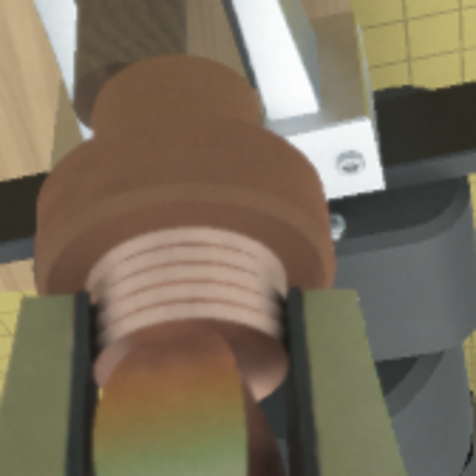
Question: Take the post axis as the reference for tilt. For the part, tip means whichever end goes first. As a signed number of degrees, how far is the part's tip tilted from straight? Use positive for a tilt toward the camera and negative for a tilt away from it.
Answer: -3°
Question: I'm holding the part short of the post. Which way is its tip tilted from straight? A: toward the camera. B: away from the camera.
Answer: B
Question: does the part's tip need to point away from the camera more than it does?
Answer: no
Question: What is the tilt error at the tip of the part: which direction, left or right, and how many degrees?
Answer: Left, 2°
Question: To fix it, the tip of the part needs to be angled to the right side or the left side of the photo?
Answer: It needs to be angled to the right side.
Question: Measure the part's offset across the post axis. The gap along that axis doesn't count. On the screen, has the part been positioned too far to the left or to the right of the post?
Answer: It has been positioned too far to the right.
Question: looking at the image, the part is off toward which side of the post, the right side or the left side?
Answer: the right side
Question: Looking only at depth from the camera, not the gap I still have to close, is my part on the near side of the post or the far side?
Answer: It's on the near side.
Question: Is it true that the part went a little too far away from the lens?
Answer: No
